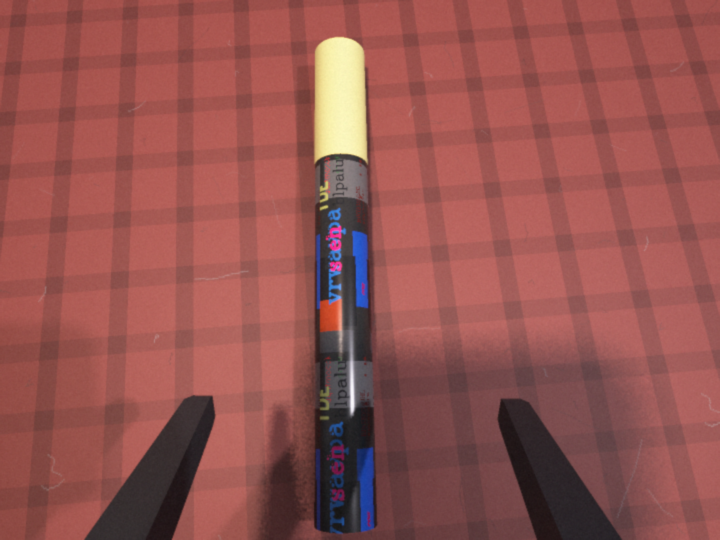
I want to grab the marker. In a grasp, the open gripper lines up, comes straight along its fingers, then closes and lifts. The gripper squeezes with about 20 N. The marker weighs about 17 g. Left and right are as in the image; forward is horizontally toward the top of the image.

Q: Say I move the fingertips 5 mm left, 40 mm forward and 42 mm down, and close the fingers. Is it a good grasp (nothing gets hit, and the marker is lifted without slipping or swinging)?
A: Yes.

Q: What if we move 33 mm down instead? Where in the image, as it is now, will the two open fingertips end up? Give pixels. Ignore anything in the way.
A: (251, 404) and (461, 406)

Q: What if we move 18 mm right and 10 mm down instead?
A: (316, 405) and (573, 408)
